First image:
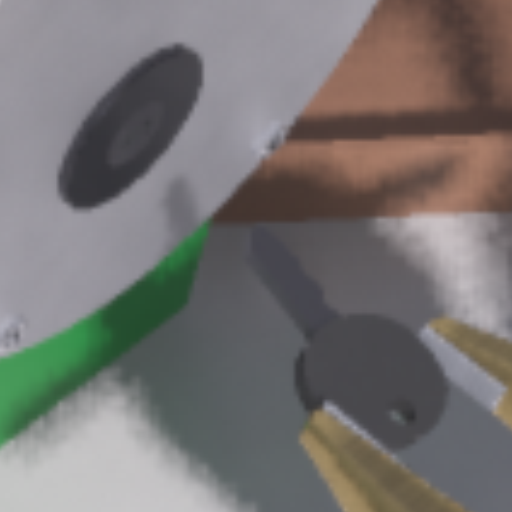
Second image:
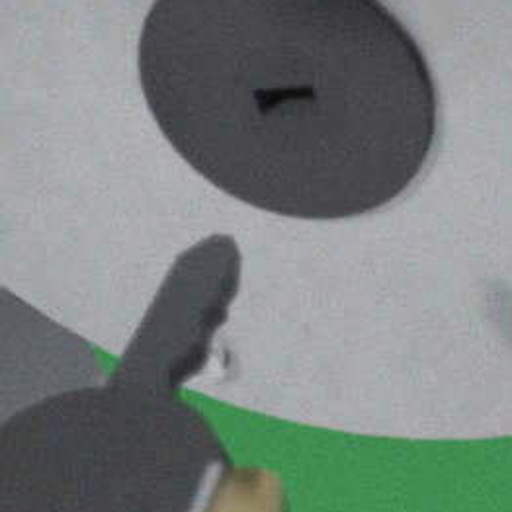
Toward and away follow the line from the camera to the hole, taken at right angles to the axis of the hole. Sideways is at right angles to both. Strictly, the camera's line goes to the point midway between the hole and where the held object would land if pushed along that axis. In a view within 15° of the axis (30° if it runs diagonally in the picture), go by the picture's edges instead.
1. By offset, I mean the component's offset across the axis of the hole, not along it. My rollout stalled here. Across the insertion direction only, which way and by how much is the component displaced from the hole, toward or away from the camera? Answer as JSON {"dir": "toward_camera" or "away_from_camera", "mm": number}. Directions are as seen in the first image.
{"dir": "away_from_camera", "mm": 1.1}
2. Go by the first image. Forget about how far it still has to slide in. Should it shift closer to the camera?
Yes
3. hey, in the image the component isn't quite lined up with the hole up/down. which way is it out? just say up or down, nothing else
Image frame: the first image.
down
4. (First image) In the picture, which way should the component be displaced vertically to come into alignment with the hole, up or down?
Up
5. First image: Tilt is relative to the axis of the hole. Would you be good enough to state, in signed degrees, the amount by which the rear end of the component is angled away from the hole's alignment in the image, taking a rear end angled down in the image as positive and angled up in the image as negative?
+13°
